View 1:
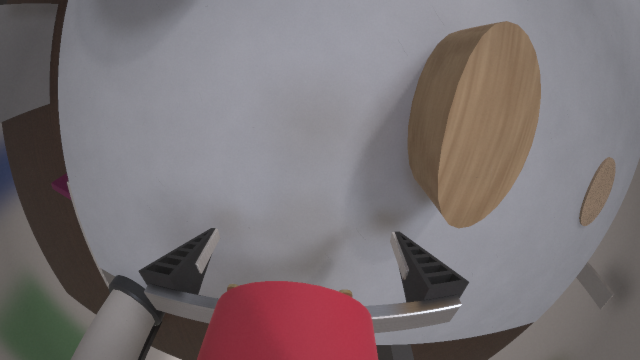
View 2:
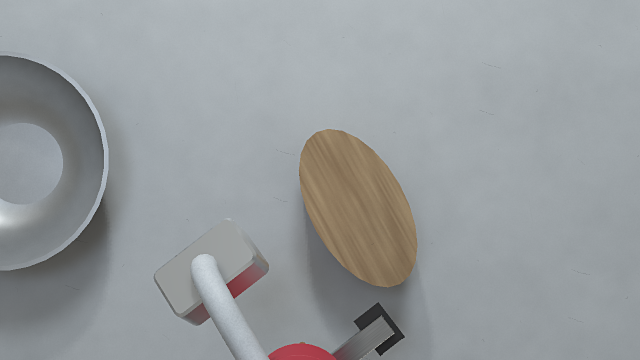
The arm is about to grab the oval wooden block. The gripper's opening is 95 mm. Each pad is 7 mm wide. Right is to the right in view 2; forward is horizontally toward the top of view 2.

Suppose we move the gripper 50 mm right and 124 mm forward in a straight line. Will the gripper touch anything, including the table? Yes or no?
Yes
